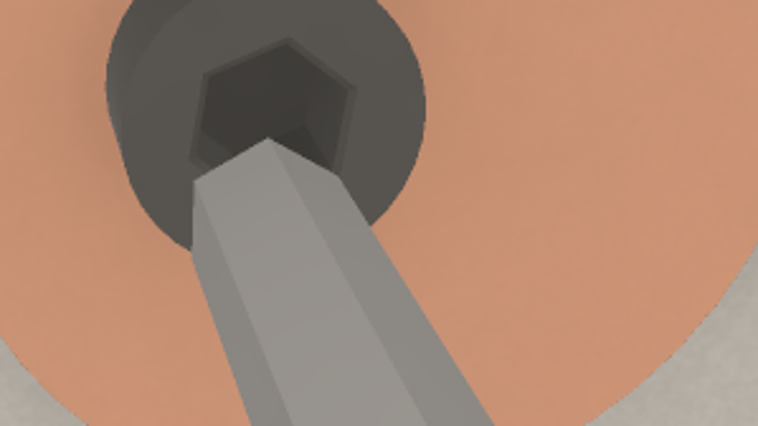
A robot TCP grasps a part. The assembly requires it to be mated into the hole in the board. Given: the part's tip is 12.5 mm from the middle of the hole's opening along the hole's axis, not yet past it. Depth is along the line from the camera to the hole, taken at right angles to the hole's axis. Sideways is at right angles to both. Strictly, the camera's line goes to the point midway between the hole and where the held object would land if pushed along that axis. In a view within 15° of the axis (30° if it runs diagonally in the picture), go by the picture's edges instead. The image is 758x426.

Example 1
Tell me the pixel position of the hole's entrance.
(272, 125)

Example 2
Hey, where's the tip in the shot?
(262, 215)

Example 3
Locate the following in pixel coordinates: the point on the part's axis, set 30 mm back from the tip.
(361, 420)

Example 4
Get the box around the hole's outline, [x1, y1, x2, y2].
[198, 49, 347, 199]

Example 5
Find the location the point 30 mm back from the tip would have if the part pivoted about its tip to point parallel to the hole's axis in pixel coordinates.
(361, 420)

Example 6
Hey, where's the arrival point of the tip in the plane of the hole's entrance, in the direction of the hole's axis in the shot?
(233, 155)

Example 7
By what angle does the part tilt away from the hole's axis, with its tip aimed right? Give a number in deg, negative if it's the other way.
0

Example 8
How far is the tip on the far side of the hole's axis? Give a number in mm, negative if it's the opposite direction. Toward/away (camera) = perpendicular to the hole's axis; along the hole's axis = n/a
0.5

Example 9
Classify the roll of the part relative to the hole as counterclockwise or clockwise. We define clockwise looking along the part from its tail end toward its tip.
counterclockwise

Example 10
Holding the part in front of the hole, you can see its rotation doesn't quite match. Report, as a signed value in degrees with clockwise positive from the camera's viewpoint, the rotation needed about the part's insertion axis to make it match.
+8 degrees

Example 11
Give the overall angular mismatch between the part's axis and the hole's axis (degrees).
0°
